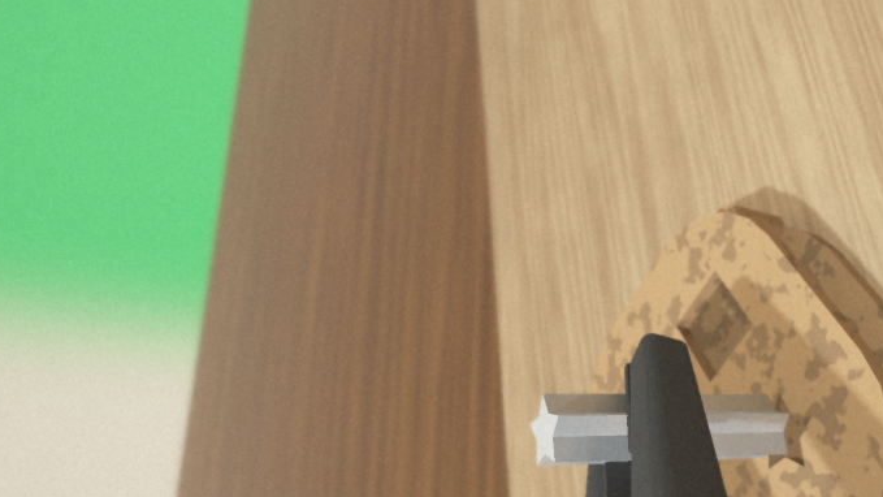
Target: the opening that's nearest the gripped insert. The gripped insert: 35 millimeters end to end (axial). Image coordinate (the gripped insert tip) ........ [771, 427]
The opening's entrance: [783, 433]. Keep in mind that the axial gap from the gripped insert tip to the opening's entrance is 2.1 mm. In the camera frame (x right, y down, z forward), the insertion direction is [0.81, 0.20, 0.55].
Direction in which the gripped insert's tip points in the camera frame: [0.90, 0.11, 0.43]
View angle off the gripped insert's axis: 53°
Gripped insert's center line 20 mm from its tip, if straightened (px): [662, 421]
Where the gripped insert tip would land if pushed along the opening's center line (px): [781, 428]
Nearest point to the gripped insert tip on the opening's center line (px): [772, 433]
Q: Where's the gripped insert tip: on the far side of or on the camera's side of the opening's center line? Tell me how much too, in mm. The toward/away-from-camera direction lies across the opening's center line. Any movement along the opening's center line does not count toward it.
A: 0.2 mm to the far side
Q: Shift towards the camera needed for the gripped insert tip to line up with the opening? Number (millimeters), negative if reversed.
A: 0.2
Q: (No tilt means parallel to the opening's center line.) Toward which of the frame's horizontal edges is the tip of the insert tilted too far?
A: Toward the top edge
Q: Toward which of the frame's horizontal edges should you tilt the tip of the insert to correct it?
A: Toward the bottom edge
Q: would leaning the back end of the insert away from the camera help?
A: no
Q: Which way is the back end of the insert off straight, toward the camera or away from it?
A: Away from the camera, by 9°.
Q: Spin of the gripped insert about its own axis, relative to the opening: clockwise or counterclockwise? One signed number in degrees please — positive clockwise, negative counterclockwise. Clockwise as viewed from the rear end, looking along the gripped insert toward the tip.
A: -1
